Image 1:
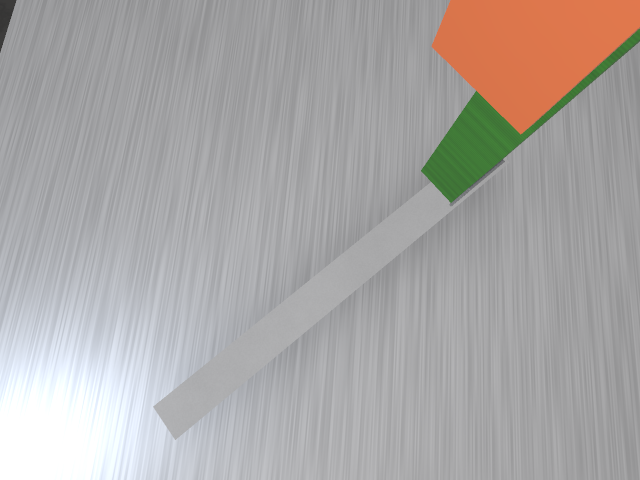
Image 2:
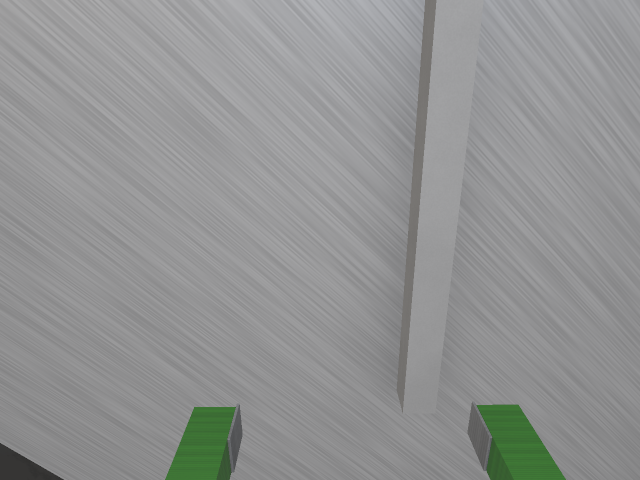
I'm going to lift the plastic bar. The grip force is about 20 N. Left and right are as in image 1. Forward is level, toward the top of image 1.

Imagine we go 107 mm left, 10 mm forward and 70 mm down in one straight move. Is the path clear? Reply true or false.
true
